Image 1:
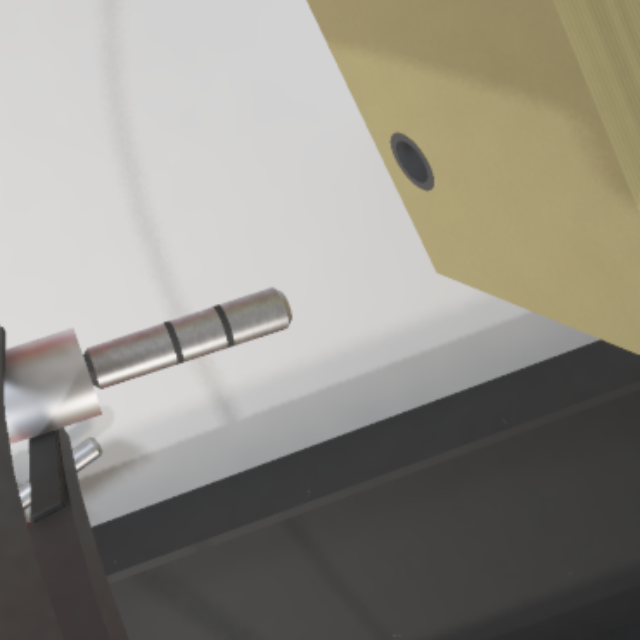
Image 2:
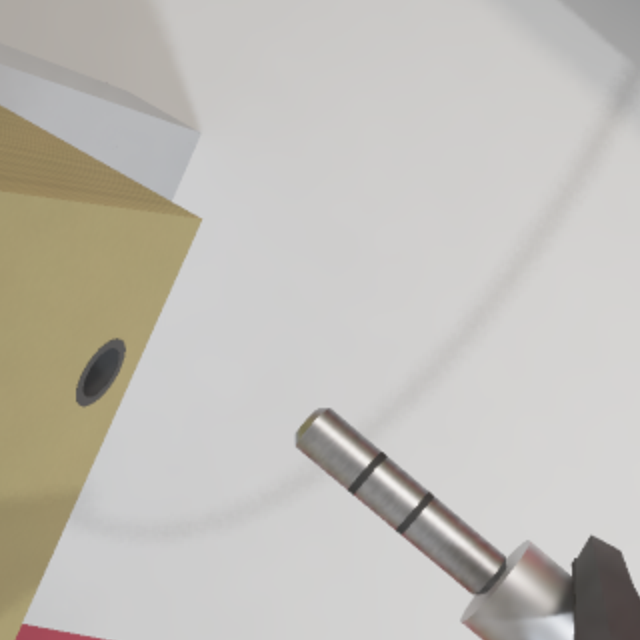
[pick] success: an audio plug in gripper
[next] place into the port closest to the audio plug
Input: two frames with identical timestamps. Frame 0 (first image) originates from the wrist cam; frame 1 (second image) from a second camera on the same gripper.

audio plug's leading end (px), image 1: (285, 305)
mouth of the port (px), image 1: (412, 161)
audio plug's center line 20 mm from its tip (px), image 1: (153, 349)
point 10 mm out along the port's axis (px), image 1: (350, 197)
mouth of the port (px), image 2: (101, 372)
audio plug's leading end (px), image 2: (306, 422)
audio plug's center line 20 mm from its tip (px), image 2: (433, 528)
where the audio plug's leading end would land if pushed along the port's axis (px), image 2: (113, 315)
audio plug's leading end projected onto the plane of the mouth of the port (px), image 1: (446, 213)
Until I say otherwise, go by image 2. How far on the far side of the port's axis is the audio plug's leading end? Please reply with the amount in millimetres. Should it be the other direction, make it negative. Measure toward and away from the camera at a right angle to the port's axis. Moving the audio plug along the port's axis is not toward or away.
-5.5
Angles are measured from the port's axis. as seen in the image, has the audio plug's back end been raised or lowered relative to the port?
it's been lowered.
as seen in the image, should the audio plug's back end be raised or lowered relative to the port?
it should be raised.
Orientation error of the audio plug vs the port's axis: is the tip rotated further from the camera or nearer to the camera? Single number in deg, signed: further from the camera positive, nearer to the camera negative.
-5
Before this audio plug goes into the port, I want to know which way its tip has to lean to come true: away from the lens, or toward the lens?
Away from the lens
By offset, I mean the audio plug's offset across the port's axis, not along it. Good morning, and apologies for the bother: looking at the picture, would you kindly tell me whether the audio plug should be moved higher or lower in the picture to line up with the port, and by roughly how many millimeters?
Lower, by 6.9 mm
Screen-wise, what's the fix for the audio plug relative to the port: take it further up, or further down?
Take it further down on the screen.
